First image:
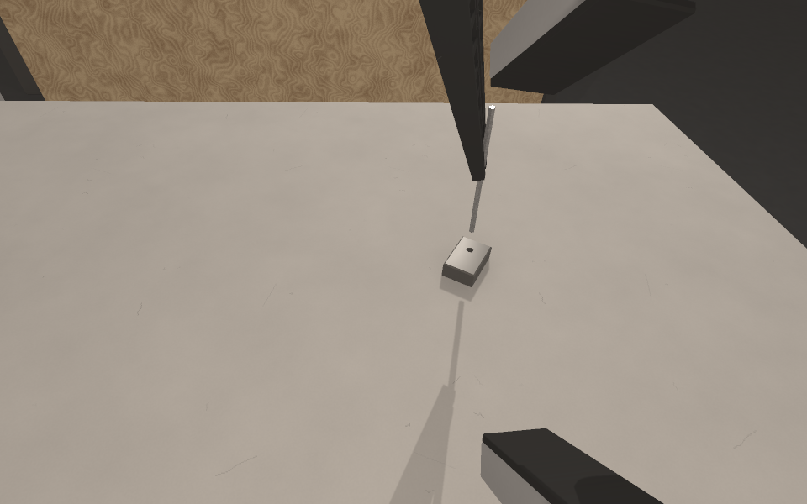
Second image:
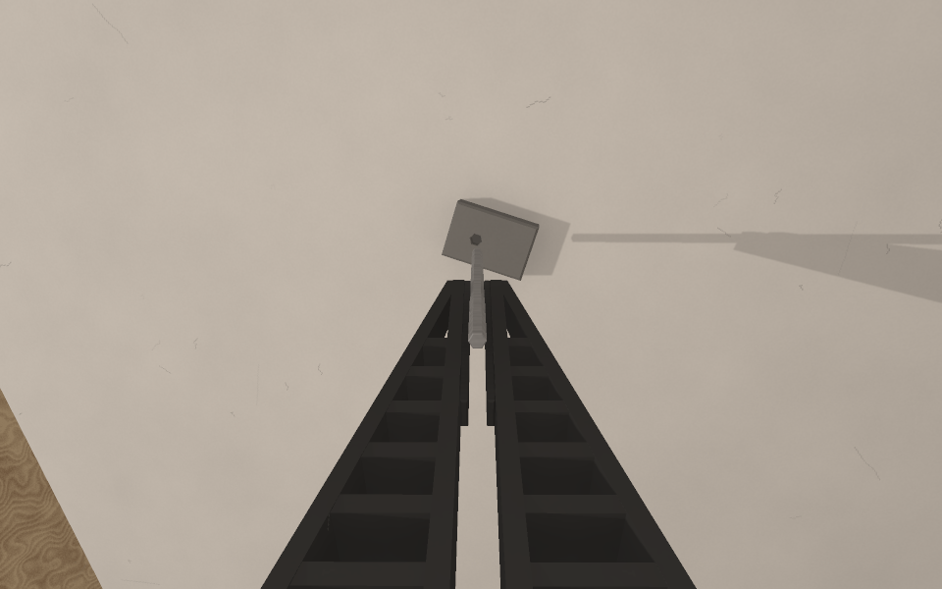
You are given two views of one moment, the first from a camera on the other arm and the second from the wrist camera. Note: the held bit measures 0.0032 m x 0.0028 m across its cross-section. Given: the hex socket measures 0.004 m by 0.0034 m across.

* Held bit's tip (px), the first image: (471,230)
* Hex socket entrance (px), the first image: (469,249)
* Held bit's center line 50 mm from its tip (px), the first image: (483,158)
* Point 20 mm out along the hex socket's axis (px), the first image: (475,223)
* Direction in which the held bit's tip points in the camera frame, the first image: [0.01, 0.65, 0.76]
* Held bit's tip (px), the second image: (477,252)
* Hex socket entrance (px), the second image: (476,239)
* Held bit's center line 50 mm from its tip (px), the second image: (477,297)
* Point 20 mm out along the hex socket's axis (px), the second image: (468,249)
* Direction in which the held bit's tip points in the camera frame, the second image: [0.01, -0.29, 0.96]
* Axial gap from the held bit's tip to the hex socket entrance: 16 mm
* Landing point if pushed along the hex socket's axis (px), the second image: (482,243)
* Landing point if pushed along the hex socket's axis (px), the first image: (467,251)

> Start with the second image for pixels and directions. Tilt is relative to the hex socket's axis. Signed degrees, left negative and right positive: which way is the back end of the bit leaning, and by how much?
+6°

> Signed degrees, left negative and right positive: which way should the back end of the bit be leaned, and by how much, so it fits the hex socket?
-6°

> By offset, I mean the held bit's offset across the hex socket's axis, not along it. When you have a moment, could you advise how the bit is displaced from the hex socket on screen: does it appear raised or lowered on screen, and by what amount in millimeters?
Lowered, 1 mm

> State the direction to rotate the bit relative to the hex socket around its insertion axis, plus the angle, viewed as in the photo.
clockwise, 17°

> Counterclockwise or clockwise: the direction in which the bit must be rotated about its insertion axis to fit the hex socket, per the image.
clockwise

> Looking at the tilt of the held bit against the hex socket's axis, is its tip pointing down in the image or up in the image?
Up

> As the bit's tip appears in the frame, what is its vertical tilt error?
Tip tilted up
